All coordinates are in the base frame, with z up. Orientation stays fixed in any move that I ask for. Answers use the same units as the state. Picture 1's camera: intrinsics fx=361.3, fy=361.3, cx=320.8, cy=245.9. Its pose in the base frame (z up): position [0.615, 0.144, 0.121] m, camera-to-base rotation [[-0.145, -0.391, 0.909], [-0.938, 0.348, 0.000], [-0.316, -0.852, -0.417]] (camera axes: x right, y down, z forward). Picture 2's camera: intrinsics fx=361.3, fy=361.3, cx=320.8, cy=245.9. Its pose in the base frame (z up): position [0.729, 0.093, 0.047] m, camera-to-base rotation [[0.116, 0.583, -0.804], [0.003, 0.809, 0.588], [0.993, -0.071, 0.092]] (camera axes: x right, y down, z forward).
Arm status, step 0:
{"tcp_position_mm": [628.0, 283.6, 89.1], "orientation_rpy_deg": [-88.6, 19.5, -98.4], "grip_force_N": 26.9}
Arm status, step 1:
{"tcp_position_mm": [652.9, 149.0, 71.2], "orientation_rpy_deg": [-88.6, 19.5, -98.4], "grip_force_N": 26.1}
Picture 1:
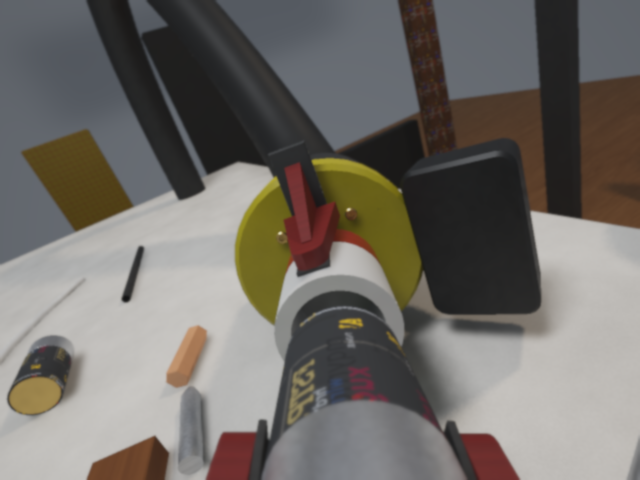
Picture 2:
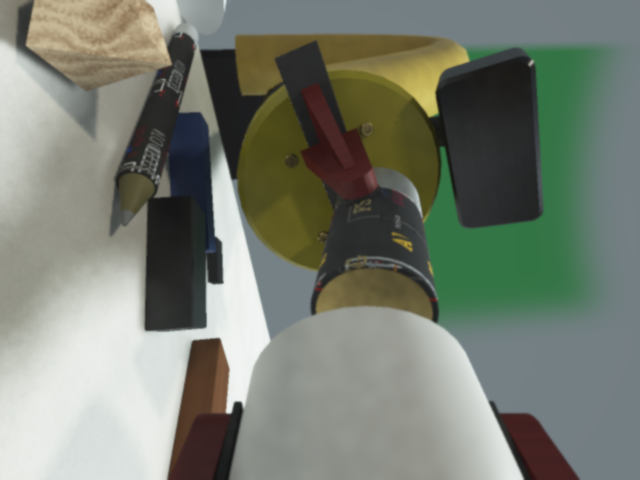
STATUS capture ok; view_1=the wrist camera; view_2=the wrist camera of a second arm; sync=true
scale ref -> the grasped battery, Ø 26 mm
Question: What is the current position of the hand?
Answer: [652.9, 149.0, 71.2]
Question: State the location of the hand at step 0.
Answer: [628.0, 283.6, 89.1]
